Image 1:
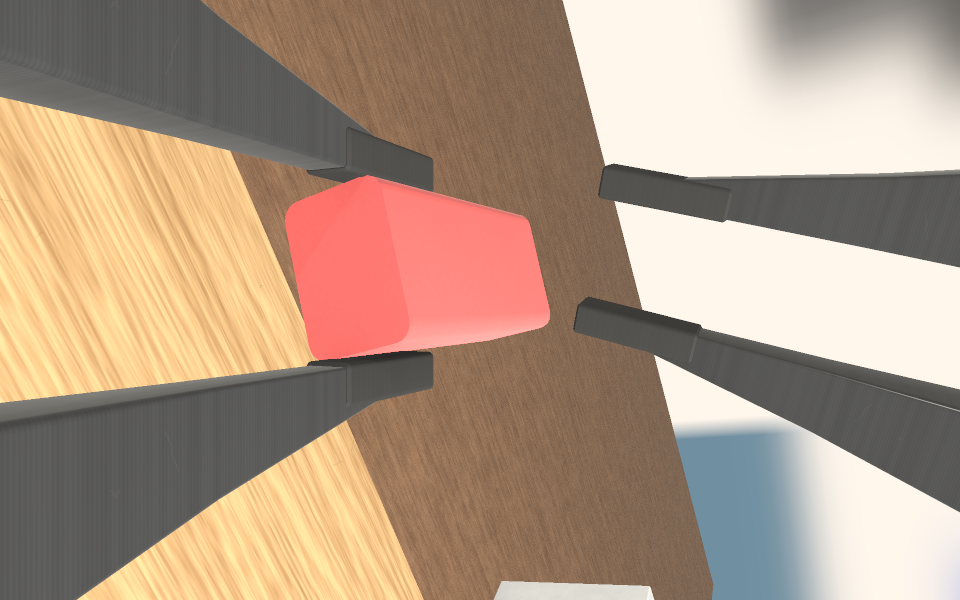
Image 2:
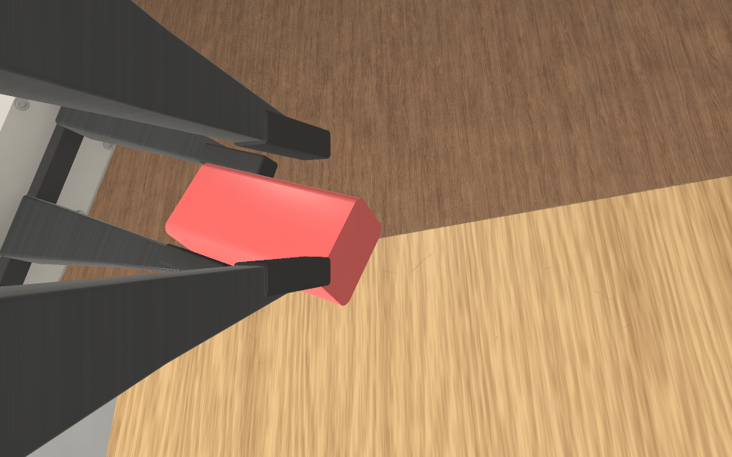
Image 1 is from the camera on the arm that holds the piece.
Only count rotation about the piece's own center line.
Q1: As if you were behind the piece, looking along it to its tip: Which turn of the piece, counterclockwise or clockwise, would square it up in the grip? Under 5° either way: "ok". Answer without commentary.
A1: clockwise
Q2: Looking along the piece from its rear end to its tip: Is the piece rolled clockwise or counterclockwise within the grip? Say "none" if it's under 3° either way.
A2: counterclockwise
